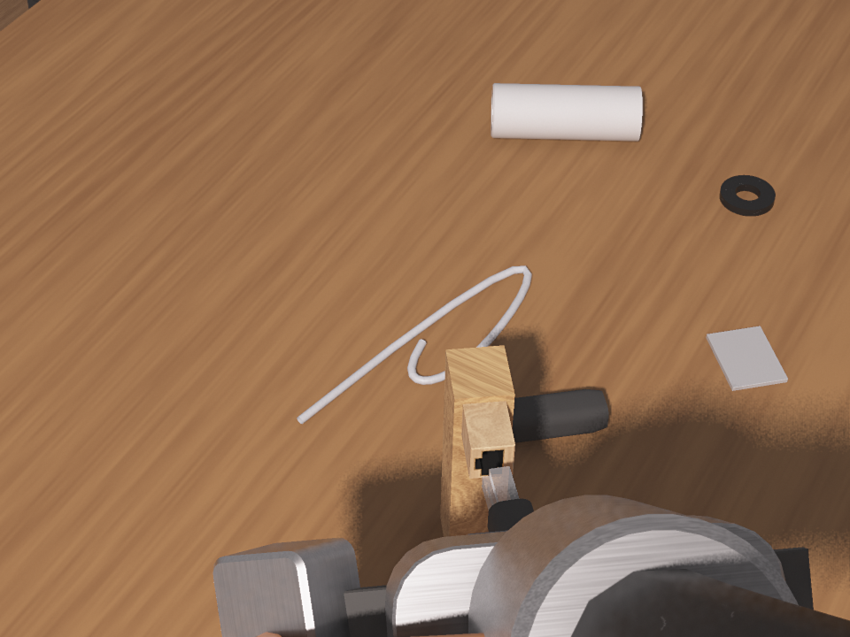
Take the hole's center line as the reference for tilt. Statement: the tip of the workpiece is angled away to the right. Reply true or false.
false

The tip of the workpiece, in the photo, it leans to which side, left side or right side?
left

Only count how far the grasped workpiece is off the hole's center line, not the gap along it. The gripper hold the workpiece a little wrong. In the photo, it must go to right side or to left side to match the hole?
Left side

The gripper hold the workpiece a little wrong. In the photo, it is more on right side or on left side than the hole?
Right side

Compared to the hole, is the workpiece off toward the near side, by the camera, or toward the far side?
Toward the near side, 4 mm.

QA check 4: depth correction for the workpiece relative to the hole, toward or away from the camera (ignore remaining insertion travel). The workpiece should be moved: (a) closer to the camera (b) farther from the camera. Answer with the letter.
b
